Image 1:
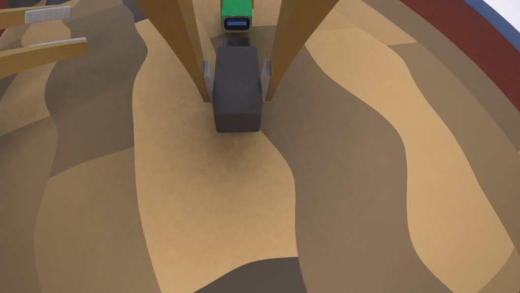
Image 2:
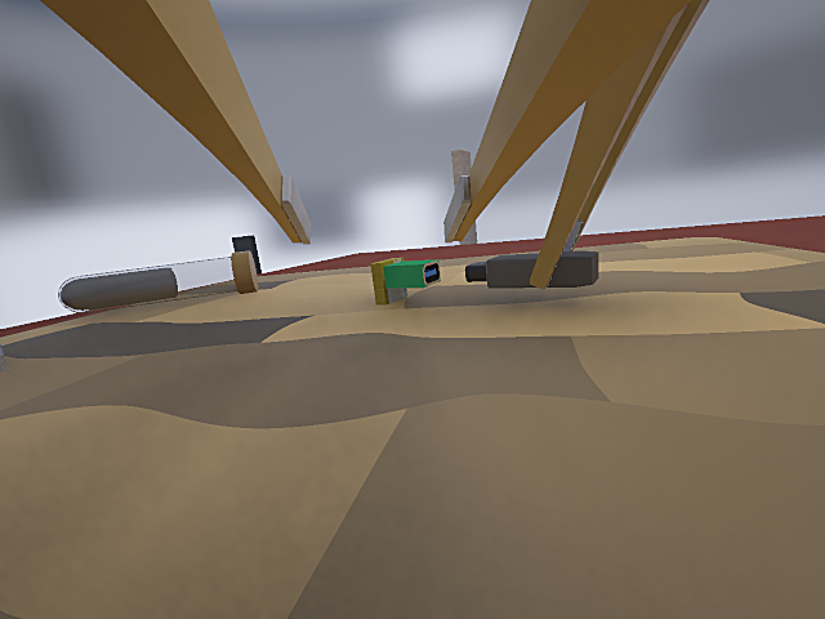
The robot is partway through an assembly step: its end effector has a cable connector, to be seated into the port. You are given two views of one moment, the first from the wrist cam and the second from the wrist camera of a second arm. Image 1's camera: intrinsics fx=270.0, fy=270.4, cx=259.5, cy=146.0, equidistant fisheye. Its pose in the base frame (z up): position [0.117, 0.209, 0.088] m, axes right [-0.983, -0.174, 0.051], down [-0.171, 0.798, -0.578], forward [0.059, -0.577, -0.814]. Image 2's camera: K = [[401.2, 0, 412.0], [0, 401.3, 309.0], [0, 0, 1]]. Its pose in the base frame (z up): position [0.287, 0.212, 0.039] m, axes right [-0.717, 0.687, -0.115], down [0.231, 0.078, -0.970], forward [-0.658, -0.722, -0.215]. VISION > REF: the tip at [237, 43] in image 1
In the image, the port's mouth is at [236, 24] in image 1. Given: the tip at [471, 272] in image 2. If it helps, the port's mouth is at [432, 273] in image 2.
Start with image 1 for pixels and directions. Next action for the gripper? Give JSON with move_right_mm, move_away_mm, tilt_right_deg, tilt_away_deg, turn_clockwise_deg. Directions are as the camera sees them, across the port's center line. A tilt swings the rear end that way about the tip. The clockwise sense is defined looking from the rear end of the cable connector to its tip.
{"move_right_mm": 0.0, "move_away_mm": 0.0, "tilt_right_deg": 0, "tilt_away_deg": 0, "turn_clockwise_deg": 0}
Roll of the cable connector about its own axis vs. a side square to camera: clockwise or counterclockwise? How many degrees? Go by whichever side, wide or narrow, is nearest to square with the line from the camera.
0°
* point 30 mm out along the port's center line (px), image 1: [237, 54]
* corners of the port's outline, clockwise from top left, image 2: [423, 266], [438, 262], [439, 279], [425, 284]
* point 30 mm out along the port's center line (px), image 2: [491, 271]
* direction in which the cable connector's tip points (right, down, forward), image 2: [-0.84, -0.02, 0.54]
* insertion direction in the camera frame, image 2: [-0.84, -0.02, 0.54]
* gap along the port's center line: 20 mm
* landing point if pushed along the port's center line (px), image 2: [432, 273]
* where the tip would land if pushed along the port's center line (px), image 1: [236, 24]
